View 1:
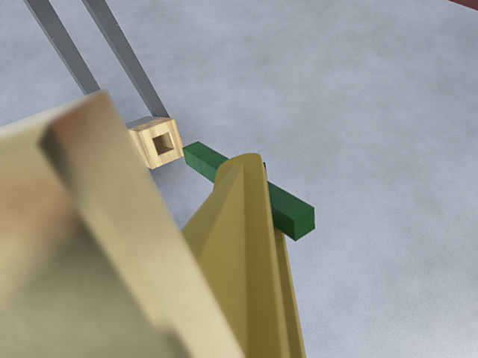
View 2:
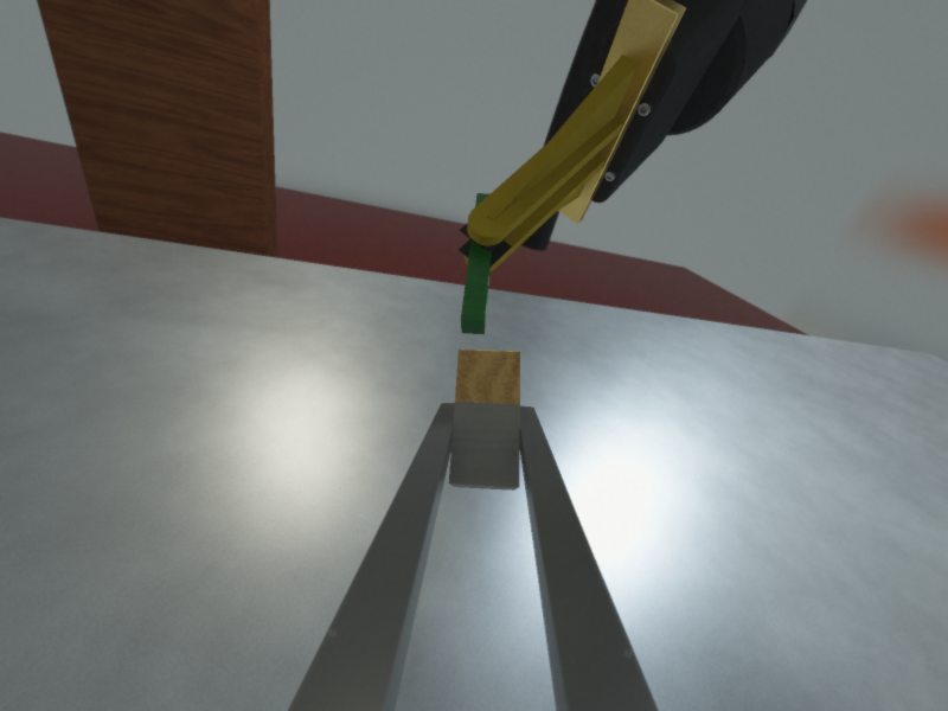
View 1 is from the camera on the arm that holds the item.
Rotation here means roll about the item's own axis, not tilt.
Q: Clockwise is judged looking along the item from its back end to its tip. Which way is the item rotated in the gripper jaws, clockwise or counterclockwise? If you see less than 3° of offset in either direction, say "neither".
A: Clockwise
